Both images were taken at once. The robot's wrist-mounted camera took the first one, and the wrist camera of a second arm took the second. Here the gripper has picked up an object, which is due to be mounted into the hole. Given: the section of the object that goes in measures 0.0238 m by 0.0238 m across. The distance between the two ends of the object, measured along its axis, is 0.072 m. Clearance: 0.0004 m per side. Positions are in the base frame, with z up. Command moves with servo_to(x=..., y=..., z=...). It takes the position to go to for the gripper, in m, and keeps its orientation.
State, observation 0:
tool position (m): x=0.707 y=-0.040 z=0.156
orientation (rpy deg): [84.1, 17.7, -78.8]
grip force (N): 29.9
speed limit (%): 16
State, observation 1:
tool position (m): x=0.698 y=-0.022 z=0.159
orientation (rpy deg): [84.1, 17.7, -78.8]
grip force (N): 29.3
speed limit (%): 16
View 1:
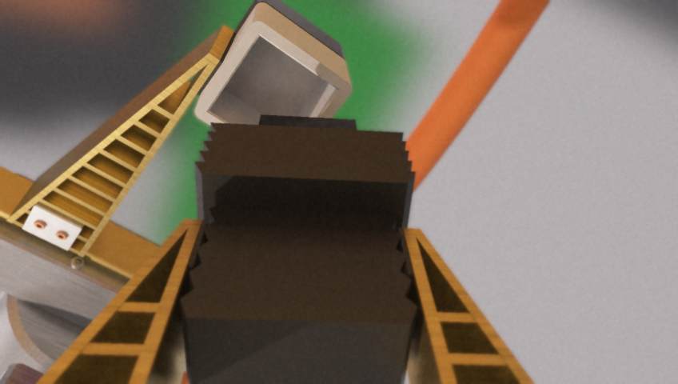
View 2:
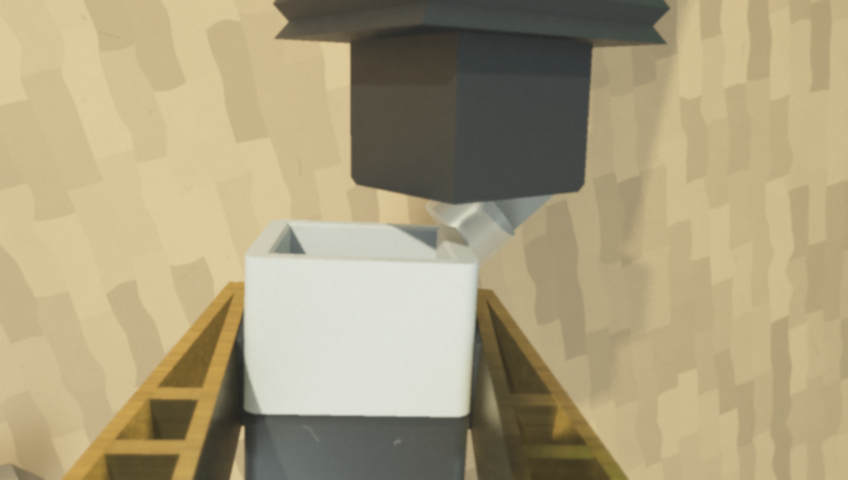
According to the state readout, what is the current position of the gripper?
x=0.698 y=-0.022 z=0.159
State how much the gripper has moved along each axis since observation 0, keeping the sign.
x=-0.009 y=0.018 z=0.003
